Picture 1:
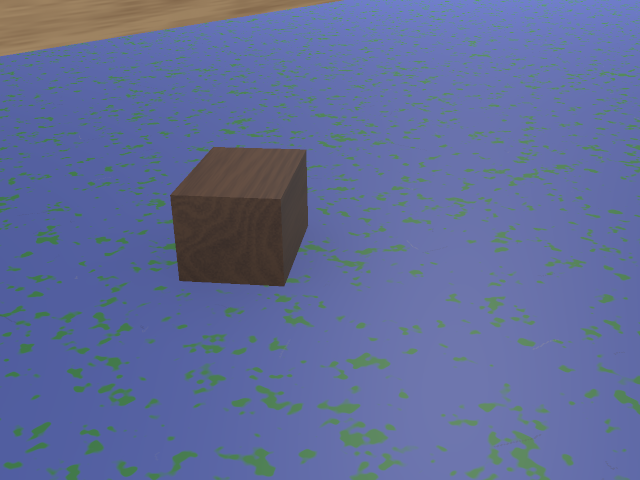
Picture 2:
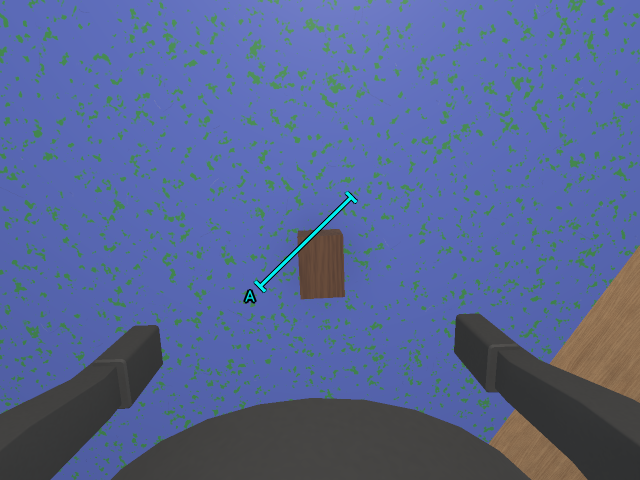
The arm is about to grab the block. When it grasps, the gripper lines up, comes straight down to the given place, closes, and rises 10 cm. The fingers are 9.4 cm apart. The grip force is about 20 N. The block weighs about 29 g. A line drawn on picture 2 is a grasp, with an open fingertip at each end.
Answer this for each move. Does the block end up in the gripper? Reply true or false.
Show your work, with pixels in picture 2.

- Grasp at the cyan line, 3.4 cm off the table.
Open fingertips: (260, 286) and (351, 197)
Way in: clear.
Between the pads: nothing. They close 0.4 cm short of it.
Answer: false
